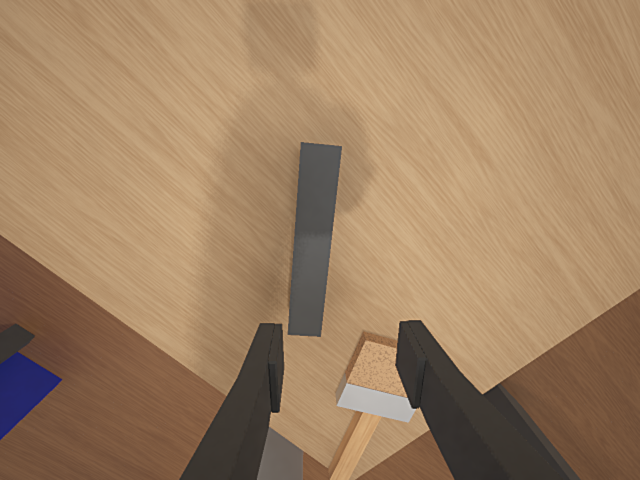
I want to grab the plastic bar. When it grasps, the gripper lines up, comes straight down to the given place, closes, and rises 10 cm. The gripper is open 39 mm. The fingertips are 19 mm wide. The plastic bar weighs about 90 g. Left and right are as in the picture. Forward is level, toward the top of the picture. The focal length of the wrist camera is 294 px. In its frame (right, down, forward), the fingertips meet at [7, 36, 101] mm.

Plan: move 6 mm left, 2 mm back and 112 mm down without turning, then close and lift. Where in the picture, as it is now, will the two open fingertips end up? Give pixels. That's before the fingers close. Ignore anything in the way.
[287, 243] and [342, 242]

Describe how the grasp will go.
It's held firmly, and lifts cleanly.

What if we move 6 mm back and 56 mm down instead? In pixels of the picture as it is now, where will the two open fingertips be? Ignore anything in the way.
[292, 285] and [366, 284]

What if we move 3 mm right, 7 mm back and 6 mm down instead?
[294, 350] and [399, 348]
